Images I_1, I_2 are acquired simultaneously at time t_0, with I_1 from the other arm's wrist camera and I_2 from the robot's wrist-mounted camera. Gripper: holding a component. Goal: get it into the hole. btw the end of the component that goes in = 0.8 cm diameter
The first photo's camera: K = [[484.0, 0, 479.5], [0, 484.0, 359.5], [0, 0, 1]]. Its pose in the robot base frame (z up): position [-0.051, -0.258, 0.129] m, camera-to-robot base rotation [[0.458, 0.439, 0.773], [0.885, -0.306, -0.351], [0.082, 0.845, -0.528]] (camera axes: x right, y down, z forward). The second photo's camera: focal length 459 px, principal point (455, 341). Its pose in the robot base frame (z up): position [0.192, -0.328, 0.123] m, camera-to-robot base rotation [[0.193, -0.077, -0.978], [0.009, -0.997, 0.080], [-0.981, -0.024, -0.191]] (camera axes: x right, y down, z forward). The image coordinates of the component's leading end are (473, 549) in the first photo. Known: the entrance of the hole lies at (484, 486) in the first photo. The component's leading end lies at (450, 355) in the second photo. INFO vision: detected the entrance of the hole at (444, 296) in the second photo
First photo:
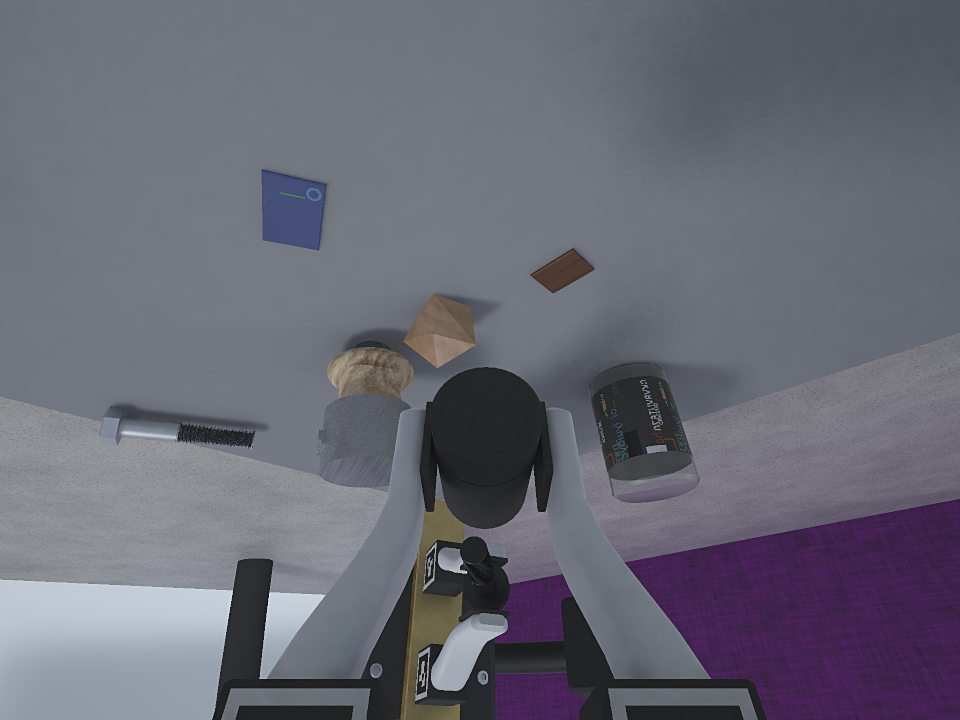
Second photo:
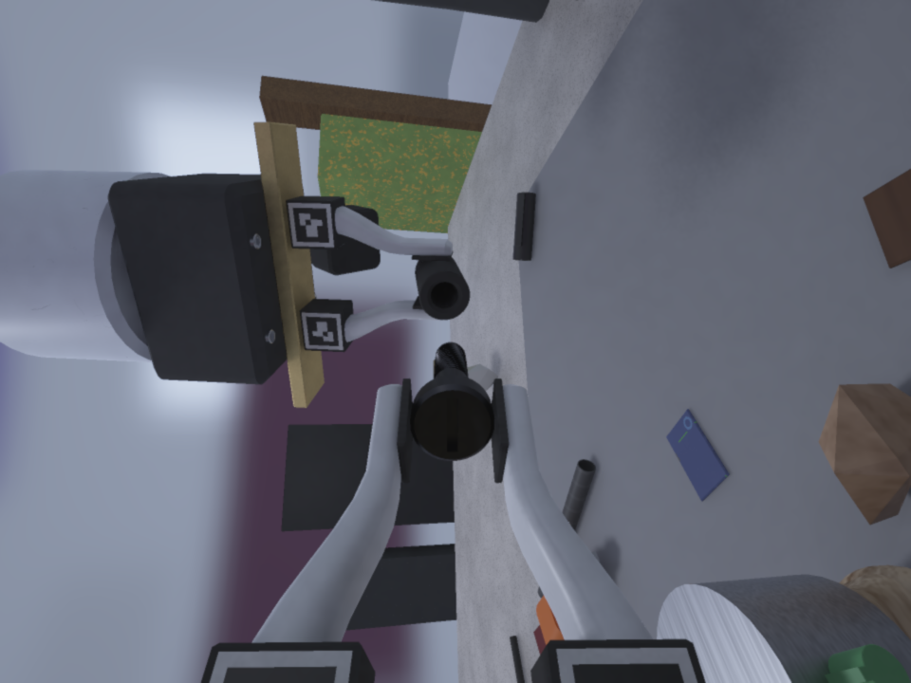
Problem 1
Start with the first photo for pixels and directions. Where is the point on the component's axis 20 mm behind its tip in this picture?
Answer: (481, 572)
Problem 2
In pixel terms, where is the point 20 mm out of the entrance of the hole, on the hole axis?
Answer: (483, 515)
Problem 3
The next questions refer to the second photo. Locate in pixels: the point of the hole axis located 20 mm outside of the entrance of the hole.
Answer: (451, 316)
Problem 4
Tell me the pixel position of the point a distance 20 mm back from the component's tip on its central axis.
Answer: (451, 385)
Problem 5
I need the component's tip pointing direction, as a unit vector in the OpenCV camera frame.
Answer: [-0.02, -0.29, 0.96]
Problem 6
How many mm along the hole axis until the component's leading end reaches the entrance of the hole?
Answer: 42 mm
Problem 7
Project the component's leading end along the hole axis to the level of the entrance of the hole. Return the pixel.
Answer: (436, 304)
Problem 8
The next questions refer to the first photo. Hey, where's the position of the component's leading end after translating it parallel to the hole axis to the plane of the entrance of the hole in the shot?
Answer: (471, 500)
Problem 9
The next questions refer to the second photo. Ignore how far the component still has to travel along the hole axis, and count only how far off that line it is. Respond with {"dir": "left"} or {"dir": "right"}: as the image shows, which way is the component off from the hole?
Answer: {"dir": "left"}
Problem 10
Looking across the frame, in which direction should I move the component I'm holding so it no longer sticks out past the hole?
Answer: To the right.
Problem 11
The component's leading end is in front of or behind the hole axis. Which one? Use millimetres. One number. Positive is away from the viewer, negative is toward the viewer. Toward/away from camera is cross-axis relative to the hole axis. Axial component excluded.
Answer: 2
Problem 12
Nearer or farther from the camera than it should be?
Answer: farther
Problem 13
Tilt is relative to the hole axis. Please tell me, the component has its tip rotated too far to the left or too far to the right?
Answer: Too far to the right.
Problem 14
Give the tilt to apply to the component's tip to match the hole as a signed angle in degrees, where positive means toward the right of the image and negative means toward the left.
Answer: -4°
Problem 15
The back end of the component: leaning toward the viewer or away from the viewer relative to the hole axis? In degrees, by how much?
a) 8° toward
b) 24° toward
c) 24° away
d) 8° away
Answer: a
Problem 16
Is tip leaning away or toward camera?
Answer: away
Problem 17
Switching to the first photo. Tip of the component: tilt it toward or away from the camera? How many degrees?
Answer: Toward, 6°
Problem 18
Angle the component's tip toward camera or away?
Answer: toward
